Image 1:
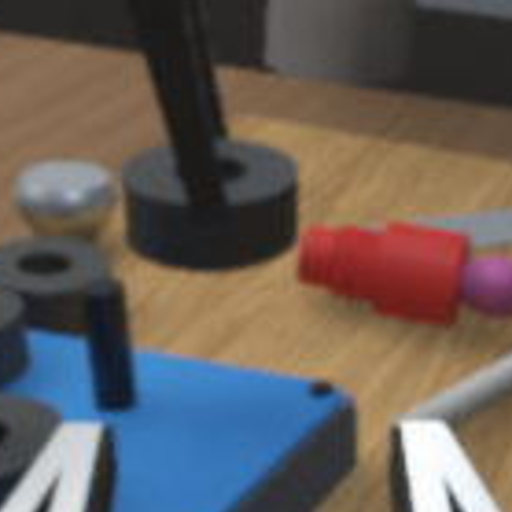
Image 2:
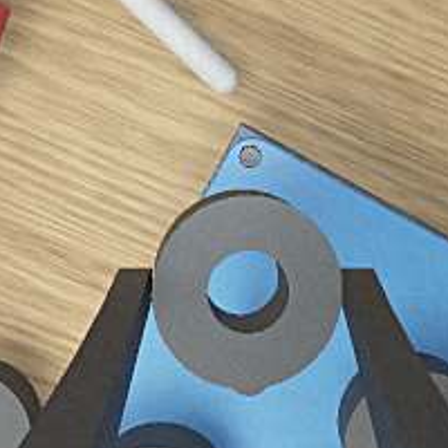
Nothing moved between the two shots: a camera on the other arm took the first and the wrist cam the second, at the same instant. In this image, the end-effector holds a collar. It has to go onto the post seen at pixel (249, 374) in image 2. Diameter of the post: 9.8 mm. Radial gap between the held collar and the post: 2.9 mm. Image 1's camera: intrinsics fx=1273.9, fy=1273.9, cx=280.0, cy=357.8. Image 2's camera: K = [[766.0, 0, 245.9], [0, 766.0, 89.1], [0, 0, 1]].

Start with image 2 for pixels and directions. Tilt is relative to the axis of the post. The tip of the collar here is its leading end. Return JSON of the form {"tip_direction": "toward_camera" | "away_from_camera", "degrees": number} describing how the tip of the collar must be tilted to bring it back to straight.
{"tip_direction": "toward_camera", "degrees": 3}

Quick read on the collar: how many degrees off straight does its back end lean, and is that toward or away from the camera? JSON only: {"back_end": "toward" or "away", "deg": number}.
{"back_end": "toward", "deg": 3}

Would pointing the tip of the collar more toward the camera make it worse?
No

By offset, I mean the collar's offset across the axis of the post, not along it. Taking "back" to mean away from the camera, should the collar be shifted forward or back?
back

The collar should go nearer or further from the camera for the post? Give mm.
Further, 24 mm.

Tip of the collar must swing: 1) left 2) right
2

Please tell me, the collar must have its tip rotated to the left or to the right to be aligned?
To the right.

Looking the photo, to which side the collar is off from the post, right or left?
Left
